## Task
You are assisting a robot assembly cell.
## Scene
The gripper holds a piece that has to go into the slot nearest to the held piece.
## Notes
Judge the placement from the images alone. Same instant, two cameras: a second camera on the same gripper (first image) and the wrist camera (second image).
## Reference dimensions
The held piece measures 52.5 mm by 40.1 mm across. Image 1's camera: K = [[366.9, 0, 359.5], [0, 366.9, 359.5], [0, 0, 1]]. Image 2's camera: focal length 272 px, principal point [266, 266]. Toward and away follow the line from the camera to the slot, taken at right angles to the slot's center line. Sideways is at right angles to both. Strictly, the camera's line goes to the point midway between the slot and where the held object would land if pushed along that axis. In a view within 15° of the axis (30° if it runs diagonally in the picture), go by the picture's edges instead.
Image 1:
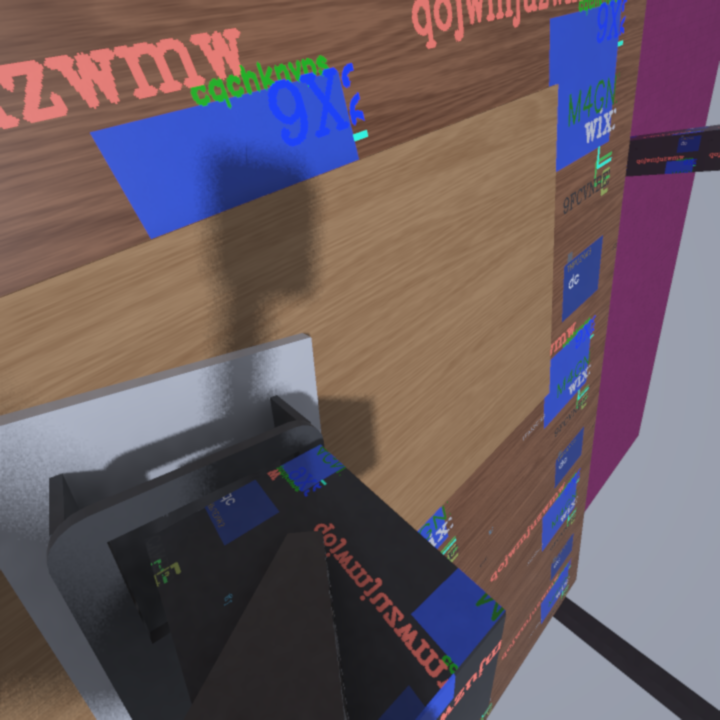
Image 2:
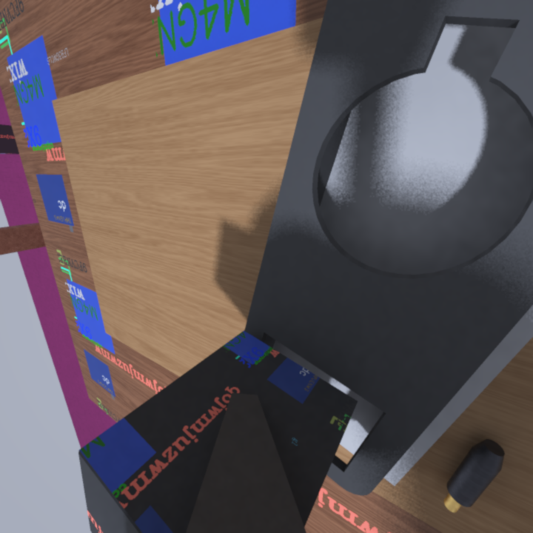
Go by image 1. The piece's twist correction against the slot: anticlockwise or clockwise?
The twist correction is clockwise.

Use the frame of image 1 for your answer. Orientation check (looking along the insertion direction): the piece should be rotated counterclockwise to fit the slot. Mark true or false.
False

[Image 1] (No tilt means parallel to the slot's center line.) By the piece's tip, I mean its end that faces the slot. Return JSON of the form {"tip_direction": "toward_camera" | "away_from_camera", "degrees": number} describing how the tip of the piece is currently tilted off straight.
{"tip_direction": "toward_camera", "degrees": 2}

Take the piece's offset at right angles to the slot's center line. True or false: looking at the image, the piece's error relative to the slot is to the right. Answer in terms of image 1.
True

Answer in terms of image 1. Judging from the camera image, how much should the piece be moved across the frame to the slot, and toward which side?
7.8 mm toward the left
